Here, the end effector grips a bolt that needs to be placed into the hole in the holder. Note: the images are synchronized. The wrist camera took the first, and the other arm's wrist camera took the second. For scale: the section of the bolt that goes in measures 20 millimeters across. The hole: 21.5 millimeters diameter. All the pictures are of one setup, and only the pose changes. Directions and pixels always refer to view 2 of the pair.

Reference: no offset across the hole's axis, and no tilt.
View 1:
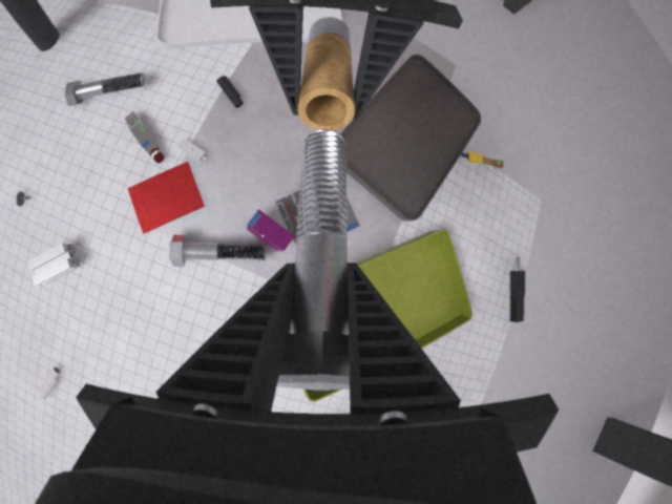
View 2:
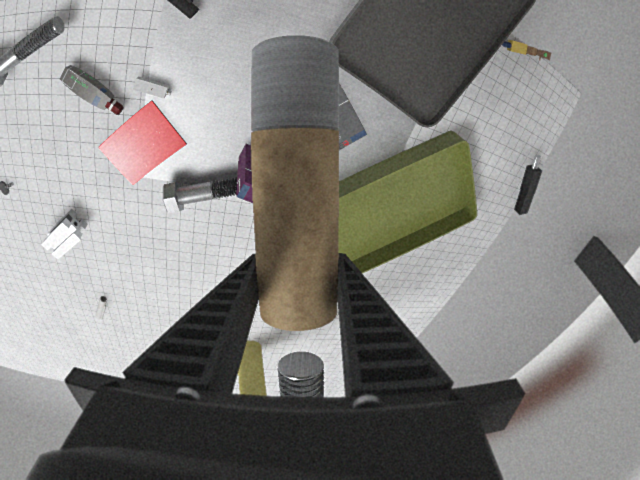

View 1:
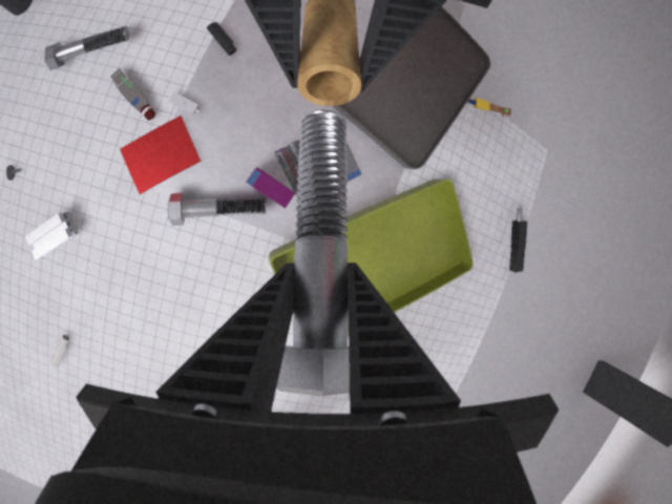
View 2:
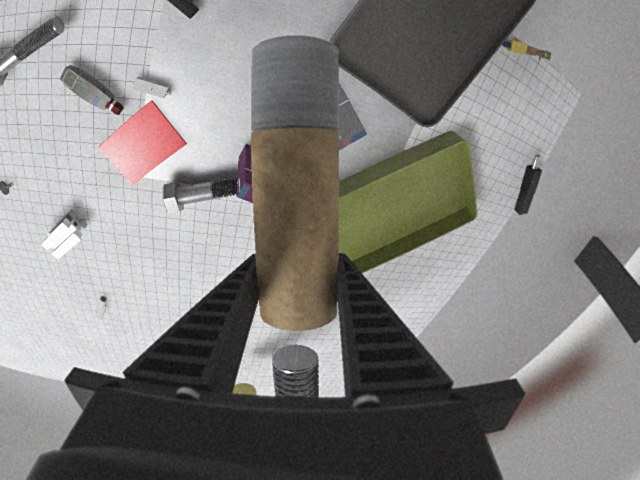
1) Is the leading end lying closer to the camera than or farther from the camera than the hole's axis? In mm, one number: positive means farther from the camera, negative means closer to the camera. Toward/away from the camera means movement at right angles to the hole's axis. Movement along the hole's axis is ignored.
0
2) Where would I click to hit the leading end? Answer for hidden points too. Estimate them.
(294, 356)
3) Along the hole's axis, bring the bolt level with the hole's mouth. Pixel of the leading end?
(292, 311)

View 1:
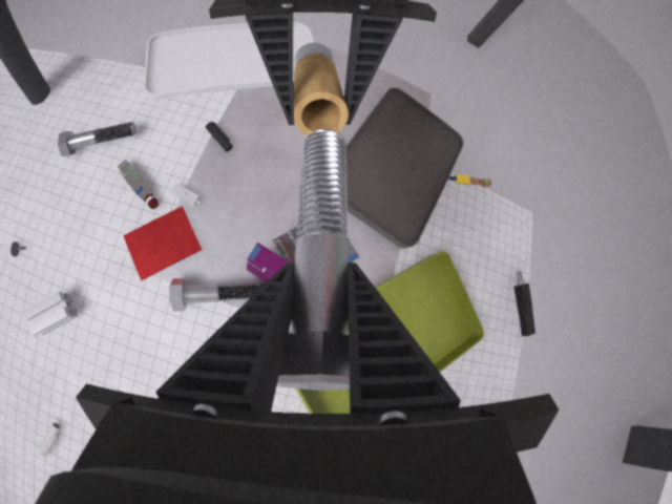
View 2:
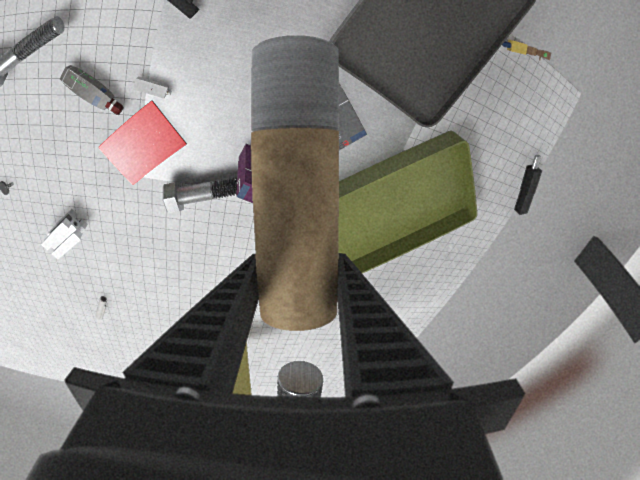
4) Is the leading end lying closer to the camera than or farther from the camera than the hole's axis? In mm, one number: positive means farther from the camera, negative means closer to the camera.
-2
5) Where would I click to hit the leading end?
(300, 376)
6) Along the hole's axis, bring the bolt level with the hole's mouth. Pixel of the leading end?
(298, 313)

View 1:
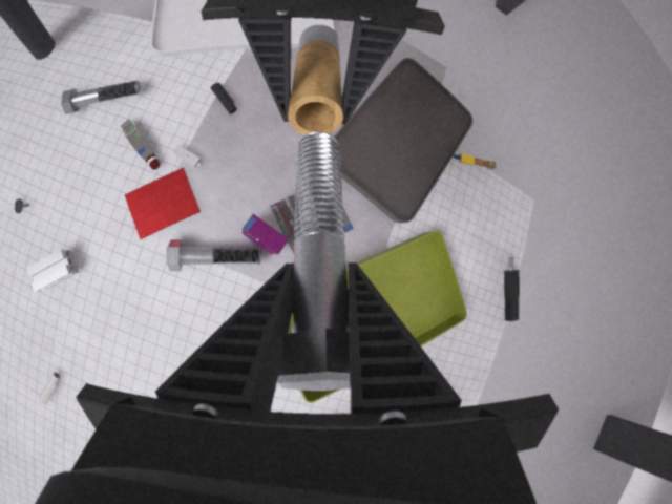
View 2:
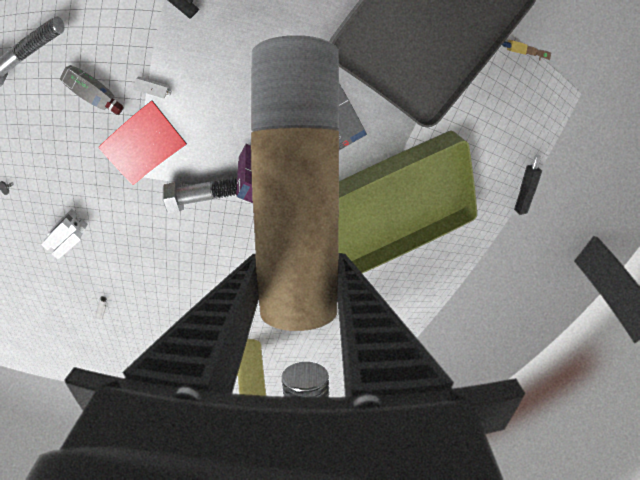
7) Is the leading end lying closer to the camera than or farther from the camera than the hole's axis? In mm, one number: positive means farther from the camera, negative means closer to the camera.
-4
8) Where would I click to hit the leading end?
(304, 374)
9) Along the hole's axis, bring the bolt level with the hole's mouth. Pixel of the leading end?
(303, 316)

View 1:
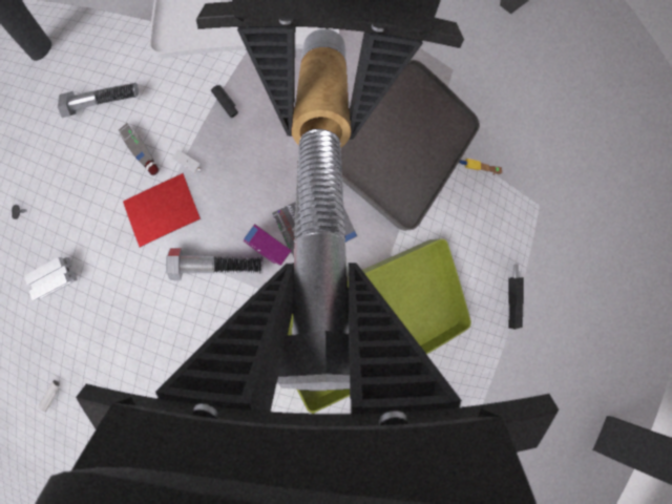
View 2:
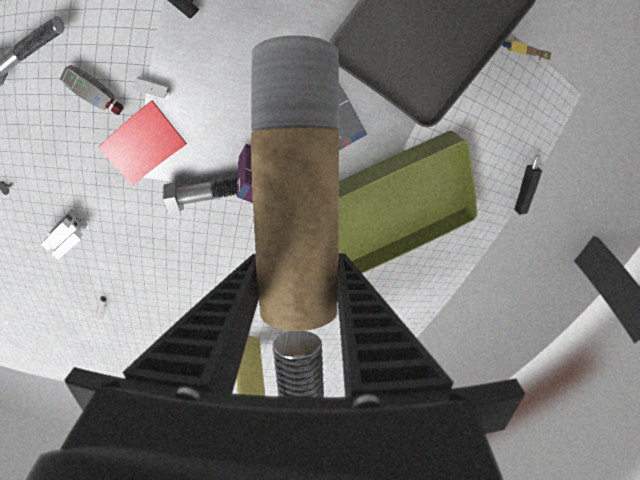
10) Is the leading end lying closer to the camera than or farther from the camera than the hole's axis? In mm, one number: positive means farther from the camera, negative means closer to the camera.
-4
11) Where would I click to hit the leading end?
(297, 342)
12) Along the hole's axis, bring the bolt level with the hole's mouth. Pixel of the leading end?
(295, 315)
